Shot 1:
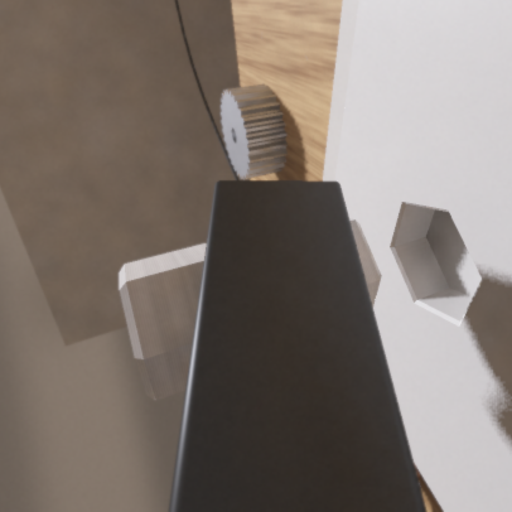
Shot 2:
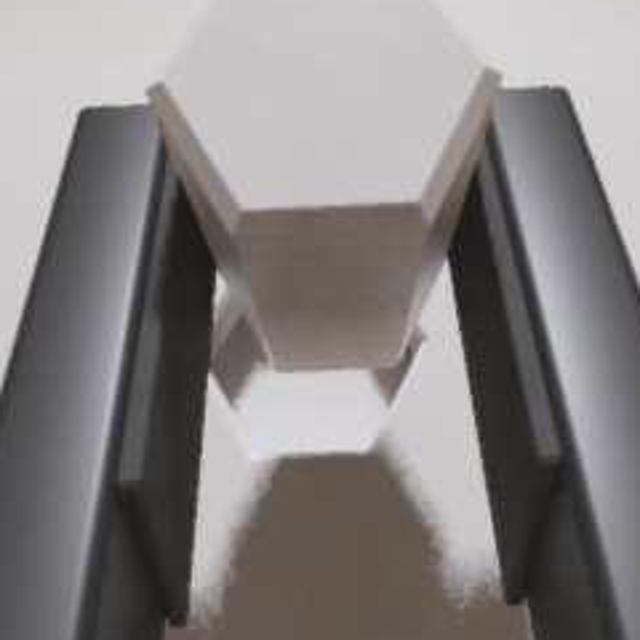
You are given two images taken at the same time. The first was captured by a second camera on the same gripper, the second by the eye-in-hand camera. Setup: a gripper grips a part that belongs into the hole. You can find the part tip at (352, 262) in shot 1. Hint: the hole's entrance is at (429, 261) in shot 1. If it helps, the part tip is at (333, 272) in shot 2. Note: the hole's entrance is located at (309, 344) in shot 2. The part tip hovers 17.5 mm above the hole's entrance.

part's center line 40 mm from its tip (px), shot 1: (143, 327)
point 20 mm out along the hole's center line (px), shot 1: (347, 289)
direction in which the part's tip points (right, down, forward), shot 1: [0.91, -0.22, 0.35]
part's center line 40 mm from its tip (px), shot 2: (325, 87)
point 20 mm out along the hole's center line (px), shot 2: (299, 298)
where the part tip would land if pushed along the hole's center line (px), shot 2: (337, 315)
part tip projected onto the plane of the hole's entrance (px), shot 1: (423, 239)
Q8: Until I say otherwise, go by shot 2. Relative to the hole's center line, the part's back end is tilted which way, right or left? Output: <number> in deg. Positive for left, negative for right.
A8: -0.9
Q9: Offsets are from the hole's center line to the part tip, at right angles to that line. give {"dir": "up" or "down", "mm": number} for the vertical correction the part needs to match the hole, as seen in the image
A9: {"dir": "down", "mm": 3.4}
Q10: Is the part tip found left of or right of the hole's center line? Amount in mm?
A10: right, 3.2 mm
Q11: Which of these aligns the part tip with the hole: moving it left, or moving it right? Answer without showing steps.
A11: left
